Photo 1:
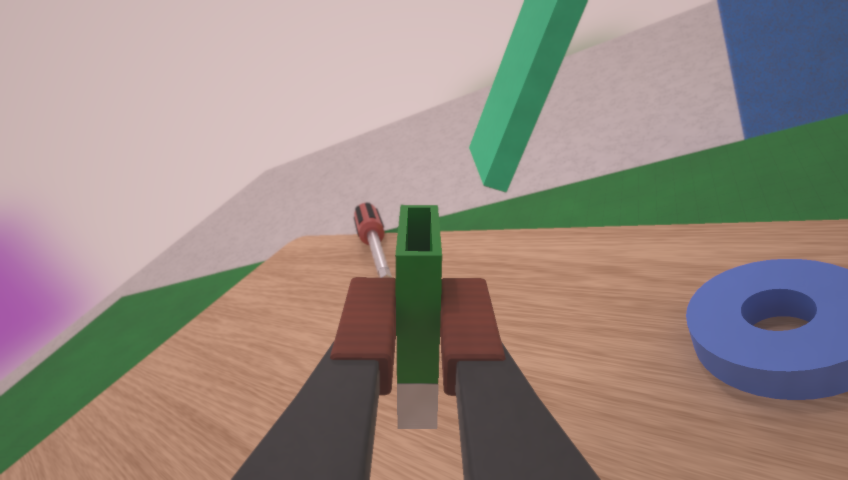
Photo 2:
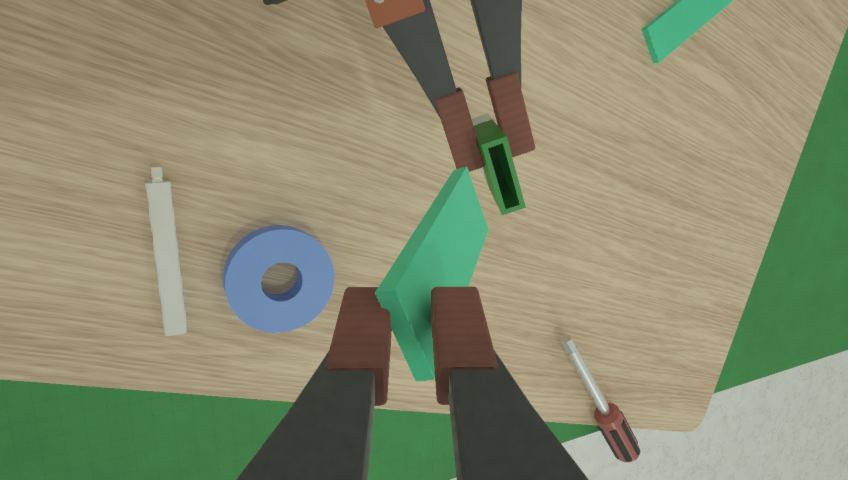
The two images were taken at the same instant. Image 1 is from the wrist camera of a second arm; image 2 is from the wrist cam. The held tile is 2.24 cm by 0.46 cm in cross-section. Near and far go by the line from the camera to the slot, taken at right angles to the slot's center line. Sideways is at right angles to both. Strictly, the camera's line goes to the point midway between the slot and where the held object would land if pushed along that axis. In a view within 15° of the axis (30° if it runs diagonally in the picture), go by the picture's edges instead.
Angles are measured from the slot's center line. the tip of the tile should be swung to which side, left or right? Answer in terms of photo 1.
right
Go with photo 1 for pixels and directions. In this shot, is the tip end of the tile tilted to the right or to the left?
It's tilted to the left.
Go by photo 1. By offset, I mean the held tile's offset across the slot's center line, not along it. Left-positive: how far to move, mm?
13 mm
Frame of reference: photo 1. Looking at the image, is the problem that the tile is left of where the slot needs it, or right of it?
It's right of it.
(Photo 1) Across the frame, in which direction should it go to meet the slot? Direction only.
left
